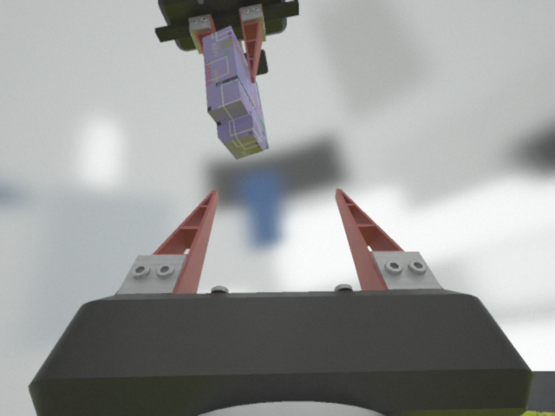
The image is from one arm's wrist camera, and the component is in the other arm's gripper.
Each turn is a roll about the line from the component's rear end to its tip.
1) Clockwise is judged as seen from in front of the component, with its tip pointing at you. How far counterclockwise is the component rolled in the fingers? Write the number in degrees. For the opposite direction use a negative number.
12
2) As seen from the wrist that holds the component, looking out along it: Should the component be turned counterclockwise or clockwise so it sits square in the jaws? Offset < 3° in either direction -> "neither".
Counterclockwise
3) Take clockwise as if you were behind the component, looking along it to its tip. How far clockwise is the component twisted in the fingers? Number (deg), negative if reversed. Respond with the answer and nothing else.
12
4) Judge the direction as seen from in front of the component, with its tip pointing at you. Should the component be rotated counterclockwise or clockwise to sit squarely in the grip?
Clockwise
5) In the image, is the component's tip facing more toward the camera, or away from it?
Toward
